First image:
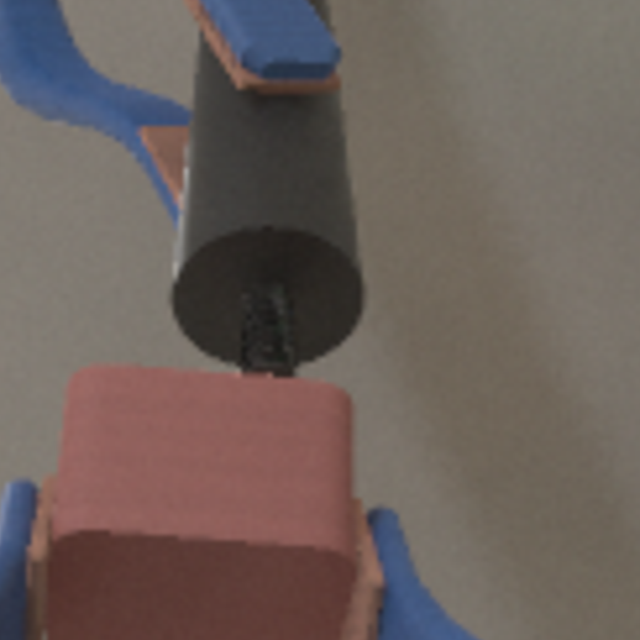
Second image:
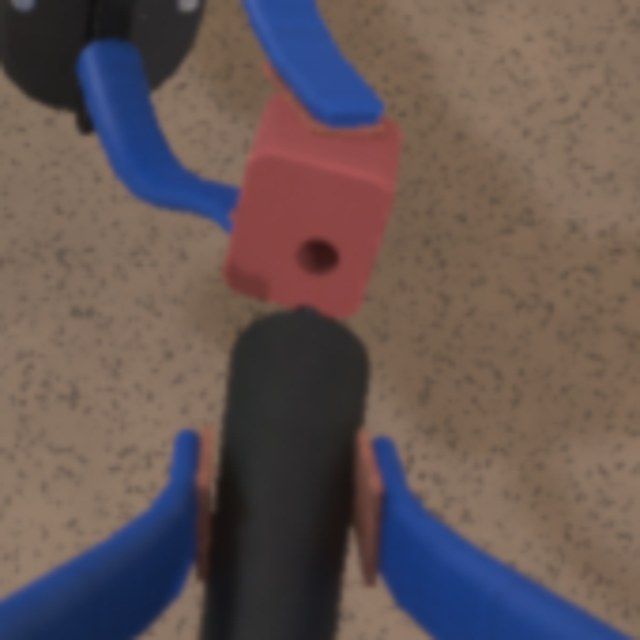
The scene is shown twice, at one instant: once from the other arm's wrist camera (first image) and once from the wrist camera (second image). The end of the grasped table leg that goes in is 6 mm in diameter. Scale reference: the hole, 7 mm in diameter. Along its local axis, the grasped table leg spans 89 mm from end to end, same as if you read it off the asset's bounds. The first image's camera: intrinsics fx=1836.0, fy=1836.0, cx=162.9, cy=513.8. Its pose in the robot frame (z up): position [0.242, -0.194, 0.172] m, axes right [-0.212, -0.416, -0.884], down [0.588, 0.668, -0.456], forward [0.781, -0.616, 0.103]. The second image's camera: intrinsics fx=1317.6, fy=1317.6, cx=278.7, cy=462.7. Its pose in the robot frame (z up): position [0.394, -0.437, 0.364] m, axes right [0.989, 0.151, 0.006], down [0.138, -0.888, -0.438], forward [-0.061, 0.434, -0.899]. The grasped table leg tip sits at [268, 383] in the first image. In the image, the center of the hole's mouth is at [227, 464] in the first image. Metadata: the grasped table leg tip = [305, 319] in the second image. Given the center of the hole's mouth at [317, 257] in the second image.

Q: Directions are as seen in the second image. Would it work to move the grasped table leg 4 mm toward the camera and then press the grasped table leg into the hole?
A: No. Swing the grasped table leg's rear end 3.0° left, pivoting on its tip. Then make that move, and slide it straight in.
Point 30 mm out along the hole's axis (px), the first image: [234, 255]
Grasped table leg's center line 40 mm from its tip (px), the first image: [266, 145]
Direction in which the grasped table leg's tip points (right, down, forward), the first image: [-0.03, 0.76, -0.65]
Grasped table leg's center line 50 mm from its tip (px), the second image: [278, 543]
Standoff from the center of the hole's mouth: 12 mm
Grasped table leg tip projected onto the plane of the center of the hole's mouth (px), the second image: [314, 278]
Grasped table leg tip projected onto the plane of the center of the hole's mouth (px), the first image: [266, 469]

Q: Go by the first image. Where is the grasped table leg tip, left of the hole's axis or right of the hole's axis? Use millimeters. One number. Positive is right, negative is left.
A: 4

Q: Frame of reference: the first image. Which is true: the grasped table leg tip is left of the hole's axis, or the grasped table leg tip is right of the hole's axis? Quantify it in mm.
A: Right, 4 mm
